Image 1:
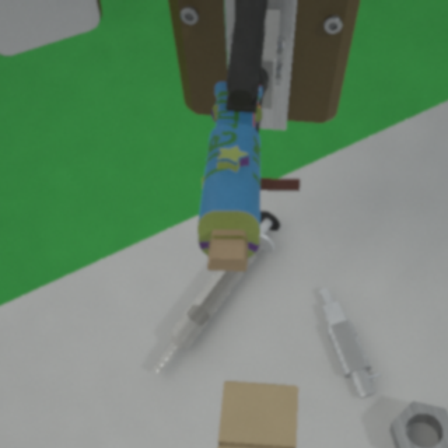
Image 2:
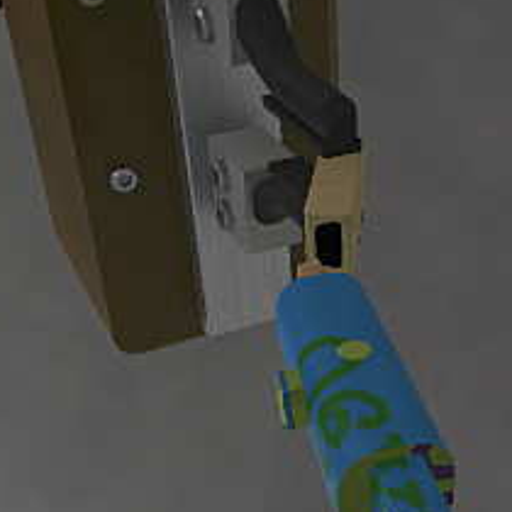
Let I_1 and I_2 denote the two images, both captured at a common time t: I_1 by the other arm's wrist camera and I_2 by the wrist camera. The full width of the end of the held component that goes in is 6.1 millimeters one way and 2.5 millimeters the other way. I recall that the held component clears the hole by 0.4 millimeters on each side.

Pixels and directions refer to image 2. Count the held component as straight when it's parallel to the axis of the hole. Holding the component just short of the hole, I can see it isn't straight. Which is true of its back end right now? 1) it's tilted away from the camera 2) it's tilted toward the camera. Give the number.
2
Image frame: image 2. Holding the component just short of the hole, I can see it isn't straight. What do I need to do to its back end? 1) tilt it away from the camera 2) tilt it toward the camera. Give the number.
1
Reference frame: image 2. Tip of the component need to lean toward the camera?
Yes
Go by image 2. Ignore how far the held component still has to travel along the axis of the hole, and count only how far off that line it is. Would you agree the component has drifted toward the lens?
Yes
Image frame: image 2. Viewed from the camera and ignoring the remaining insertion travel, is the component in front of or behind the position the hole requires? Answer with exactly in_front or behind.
in_front
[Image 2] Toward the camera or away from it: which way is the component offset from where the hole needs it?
Toward
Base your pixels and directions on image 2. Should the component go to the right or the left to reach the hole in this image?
The right
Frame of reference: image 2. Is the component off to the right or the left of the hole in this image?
The left
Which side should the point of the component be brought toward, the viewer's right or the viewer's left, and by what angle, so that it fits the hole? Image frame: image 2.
The viewer's right, 17°
